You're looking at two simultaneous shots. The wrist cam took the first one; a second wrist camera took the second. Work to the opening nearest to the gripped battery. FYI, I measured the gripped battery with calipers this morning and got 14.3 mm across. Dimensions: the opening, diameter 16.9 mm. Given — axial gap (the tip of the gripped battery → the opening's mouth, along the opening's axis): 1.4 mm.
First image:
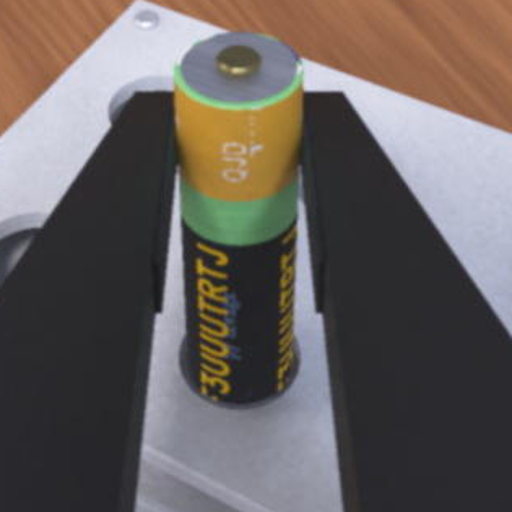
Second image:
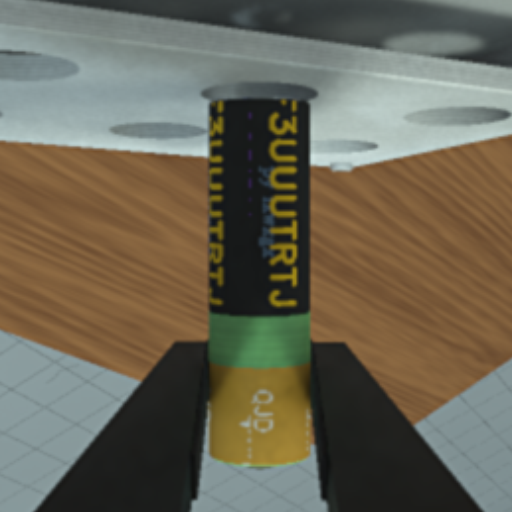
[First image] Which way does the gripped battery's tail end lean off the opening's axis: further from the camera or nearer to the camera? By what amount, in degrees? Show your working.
If it were straight, the gripped battery would be seen about 33° from end-on
It's seen about 39° from end-on
Its tail end leans 39 - 33 = 6° further from the camera, so its tip points nearer to the camera
Answer: Further, 6°
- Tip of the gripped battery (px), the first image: x=239, y=363
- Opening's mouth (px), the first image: x=239, y=355
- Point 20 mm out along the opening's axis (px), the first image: x=239, y=265
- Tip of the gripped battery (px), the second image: x=259, y=101
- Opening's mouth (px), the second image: x=259, y=94
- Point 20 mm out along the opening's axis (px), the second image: x=259, y=234
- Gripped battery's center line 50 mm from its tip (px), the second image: x=259, y=456
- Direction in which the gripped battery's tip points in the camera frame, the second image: [0.00, -1.00, -0.01]
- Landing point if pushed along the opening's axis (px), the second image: x=259, y=91
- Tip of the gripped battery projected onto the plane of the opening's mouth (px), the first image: x=239, y=368
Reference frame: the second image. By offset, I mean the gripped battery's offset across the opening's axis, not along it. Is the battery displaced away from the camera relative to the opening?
No
